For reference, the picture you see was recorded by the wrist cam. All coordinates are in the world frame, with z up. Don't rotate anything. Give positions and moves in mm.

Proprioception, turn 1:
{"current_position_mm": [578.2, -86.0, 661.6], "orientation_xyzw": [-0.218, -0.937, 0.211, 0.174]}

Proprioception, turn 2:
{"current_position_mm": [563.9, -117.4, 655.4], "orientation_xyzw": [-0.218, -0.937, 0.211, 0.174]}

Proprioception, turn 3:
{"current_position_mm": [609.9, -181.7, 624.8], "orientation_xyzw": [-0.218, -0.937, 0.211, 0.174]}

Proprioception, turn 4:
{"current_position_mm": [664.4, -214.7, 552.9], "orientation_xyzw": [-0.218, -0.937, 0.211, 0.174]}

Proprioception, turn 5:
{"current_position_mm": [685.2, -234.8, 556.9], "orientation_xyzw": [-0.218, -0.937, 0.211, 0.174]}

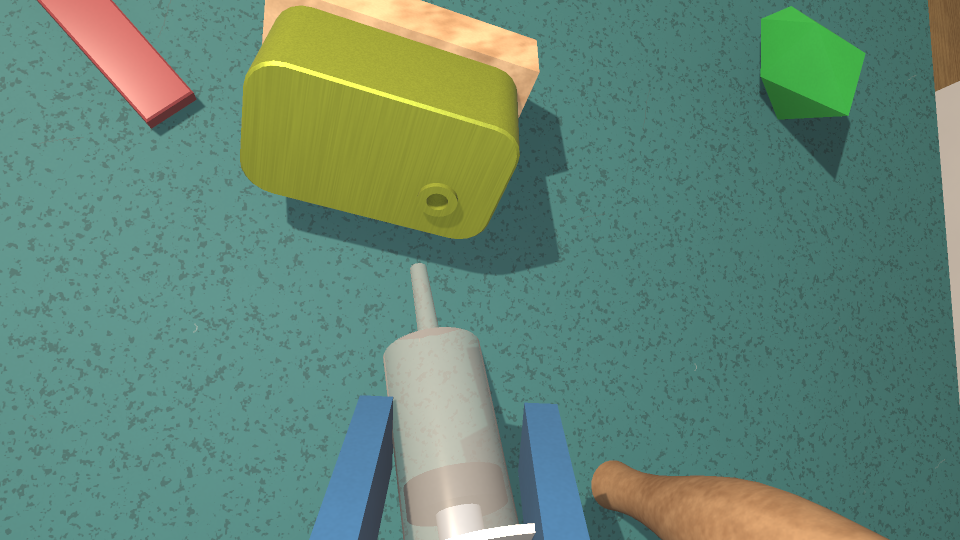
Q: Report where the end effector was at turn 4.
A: [664.4, -214.7, 552.9]
